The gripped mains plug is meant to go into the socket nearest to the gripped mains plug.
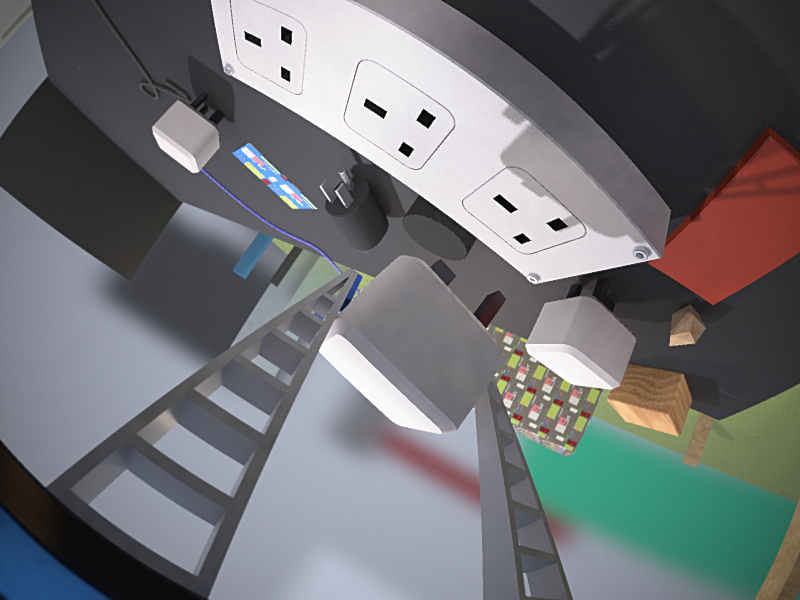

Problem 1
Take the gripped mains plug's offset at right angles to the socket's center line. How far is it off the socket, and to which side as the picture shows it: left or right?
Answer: 7.5 mm to the left
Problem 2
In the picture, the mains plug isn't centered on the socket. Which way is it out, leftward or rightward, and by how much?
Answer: Leftward, 7.5 mm
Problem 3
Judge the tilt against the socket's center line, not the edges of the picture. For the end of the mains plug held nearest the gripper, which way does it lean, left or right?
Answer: left
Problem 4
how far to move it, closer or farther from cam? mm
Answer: closer, 5.8 mm
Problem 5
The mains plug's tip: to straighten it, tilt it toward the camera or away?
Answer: Toward, by 15°.
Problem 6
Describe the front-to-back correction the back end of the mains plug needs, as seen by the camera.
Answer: Leaning away from the camera
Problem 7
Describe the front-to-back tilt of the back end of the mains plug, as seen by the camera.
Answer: Leaning toward the camera
